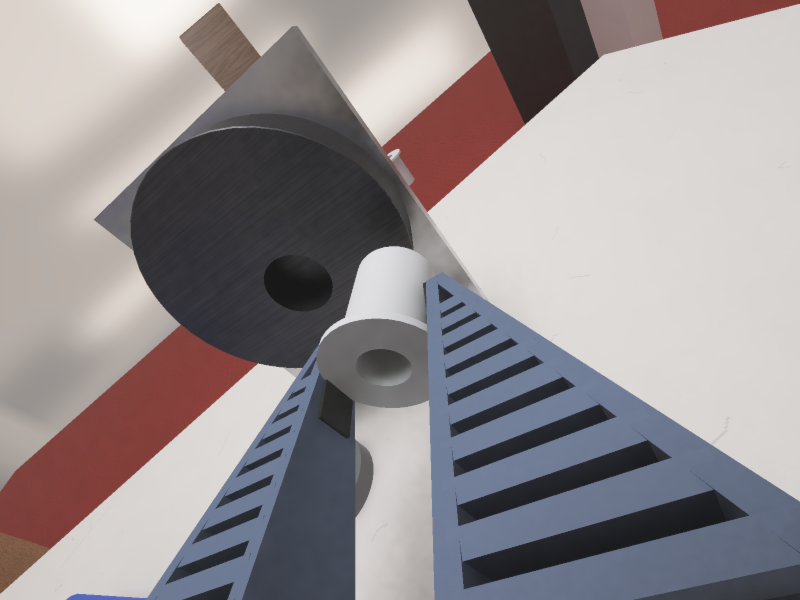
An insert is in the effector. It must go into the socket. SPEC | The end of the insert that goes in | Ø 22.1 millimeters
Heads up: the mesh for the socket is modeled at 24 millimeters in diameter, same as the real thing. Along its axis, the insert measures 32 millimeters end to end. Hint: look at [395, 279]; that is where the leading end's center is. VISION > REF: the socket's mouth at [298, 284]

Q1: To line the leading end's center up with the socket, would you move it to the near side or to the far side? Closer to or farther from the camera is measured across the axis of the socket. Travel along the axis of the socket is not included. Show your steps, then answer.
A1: Leading end at [395, 279], socket at [298, 284]
Gap along the axis ≈ 21.7 mm
Pushed straight in, it lands at [395, 243]
Its miss has a component of 58.4 px to the near side
Scale that way ≈ 2.5 px/mm
Offset = 58.4 / 2.5 = 23.4 mm
=> far side

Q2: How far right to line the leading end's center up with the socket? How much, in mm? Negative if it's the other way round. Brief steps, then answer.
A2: Leading end at [395, 279], socket at [298, 284]
Gap along the axis ≈ 21.7 mm
Pushed straight in, it lands at [395, 243]
Its miss has a component of 87.4 px right
Scale that way ≈ 2.96 px/mm
Offset = 87.4 / 2.96 = 29.5 mm
=> -29.5

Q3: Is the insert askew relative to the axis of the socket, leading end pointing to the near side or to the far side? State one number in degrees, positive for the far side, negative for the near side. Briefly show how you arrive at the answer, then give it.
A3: Leading end at [395, 279]
30 mm back along its center line: [384, 360]
If it were straight, that would be at [397, 354]
The difference has a component of 9.2 px to the far side
At about 3.32 px/mm, that's 9.2 / 3.32 = 2.8 mm
Its back end leans asin(2.8 / 30) = 5° that way, so its leading end points to the near side
=> -5

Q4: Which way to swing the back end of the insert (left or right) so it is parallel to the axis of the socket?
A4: right

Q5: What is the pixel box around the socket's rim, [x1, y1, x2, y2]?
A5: [263, 254, 332, 311]

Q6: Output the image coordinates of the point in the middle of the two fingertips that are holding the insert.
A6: [387, 321]

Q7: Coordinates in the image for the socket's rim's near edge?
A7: [301, 255]

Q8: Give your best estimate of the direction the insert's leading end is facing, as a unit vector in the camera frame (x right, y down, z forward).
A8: [0.07, -0.64, 0.76]

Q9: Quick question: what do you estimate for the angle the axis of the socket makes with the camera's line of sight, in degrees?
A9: 36

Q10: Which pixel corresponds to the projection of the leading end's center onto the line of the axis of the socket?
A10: [284, 323]
